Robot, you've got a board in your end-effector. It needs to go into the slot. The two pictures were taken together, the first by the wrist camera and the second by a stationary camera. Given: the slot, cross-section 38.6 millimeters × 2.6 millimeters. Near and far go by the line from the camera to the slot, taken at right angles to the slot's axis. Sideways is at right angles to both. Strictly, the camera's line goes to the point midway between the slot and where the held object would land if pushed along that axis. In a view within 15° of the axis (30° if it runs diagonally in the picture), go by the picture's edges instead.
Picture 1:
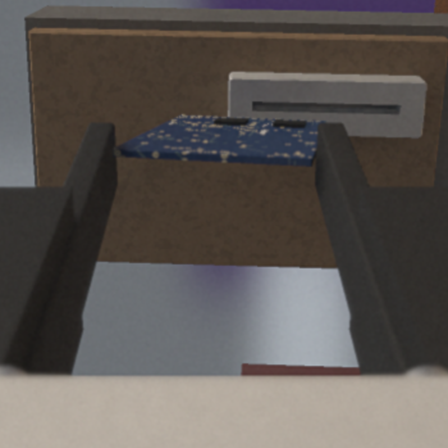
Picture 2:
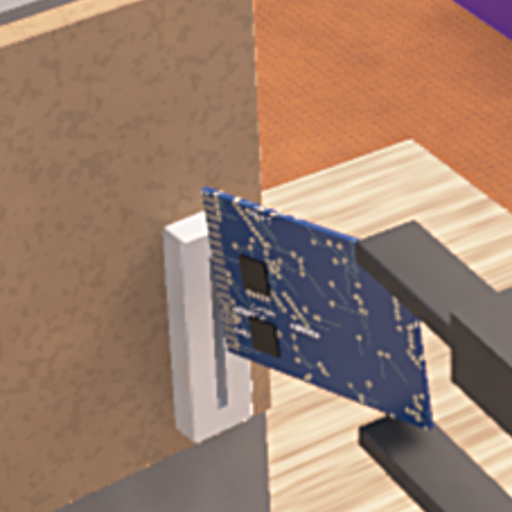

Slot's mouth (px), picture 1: (326, 108)
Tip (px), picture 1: (252, 120)
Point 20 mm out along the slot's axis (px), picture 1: (334, 129)
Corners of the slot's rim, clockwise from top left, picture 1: (252, 101), (401, 104), (400, 114), (251, 111)
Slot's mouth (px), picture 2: (218, 332)
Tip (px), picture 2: (216, 270)
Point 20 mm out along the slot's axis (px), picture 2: (274, 376)
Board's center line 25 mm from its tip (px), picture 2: (300, 300)
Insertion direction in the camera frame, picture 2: [-0.70, -0.36, 0.62]
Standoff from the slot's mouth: 4.7 mm
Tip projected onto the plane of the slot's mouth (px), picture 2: (203, 260)
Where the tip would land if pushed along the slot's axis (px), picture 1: (252, 116)
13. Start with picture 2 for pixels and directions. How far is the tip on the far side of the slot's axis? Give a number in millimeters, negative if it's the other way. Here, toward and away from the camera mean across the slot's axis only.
-16.7
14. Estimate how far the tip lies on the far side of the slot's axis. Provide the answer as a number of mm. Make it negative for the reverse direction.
-16.7
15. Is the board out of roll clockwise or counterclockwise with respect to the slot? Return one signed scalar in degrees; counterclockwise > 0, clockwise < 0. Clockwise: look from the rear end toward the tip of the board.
1
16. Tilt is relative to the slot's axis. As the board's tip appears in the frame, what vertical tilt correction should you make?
Tip tilted up
